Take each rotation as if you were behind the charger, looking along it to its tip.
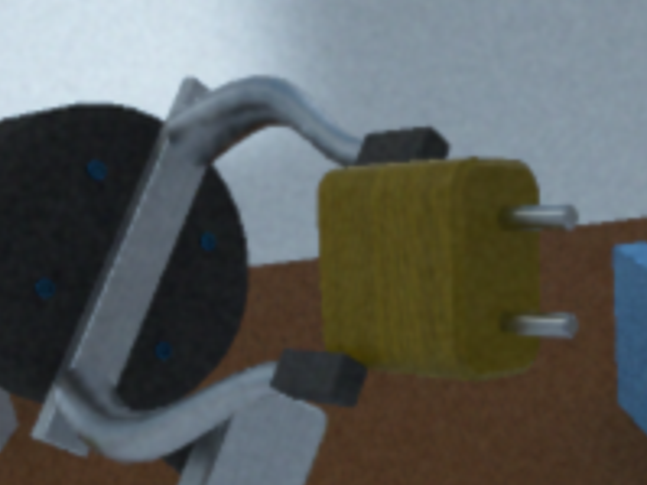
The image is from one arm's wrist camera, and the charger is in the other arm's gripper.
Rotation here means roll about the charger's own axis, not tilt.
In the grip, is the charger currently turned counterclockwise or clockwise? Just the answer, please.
Clockwise
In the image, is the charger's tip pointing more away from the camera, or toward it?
Toward
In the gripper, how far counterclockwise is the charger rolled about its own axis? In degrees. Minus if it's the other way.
-31
